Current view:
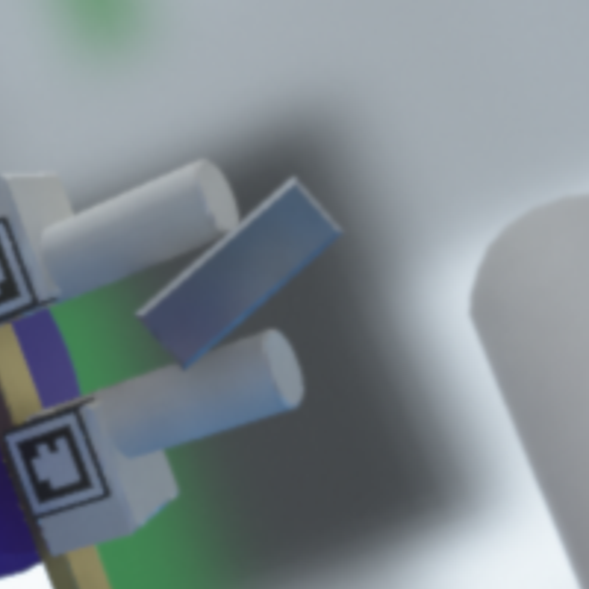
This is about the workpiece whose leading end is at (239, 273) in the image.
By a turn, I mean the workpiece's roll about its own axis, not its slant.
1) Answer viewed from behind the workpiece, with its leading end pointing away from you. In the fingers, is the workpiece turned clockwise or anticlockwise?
Clockwise

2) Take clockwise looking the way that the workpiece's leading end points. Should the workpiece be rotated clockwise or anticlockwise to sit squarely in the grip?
Anticlockwise

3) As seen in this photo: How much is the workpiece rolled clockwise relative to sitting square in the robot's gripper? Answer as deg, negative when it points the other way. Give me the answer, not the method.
-20
